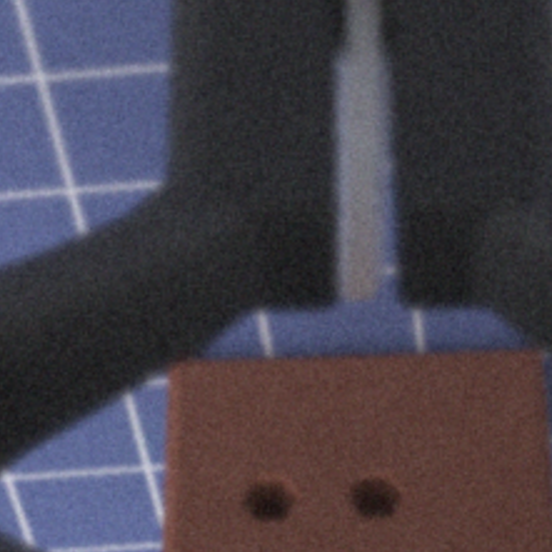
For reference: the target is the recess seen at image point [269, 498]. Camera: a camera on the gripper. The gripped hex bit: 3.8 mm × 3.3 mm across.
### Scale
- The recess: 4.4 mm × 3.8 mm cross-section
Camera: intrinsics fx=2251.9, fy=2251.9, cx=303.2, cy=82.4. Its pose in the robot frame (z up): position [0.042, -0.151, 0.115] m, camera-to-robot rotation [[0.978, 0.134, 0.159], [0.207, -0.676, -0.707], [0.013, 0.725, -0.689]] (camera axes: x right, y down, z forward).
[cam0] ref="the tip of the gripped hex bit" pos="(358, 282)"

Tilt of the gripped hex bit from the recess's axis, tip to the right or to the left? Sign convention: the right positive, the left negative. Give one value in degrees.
-1.0

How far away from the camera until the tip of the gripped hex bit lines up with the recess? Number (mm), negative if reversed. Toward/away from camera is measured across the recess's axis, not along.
-4.0

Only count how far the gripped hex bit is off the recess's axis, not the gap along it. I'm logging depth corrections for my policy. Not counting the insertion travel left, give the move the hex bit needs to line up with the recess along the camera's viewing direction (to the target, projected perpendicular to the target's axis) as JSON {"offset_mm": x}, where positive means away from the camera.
{"offset_mm": -4.0}

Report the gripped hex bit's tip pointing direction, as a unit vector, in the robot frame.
[0.22, -0.96, -0.16]

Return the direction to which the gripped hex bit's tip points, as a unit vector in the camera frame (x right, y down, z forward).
[0.01, 0.56, 0.83]

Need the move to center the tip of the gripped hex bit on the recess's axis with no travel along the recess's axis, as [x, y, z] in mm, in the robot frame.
[-7.5, -1.9, 4.3]

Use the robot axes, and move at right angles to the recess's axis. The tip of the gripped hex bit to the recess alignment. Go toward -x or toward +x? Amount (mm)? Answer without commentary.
7.5 mm -x

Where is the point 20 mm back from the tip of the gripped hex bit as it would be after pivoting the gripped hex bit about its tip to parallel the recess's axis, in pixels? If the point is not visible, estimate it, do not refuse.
(352, 98)

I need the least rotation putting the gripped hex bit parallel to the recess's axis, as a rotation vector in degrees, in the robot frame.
[-9, -2, 1]

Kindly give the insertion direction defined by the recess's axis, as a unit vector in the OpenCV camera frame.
[0.04, 0.69, 0.72]

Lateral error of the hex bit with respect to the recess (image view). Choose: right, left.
Right

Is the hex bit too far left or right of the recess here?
right

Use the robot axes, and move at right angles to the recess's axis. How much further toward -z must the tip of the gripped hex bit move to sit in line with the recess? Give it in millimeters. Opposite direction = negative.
-4.3

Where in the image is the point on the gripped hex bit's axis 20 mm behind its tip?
(360, 136)

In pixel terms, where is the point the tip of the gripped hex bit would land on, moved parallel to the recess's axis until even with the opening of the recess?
(363, 450)

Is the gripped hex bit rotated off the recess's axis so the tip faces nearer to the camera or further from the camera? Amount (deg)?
9.2° further
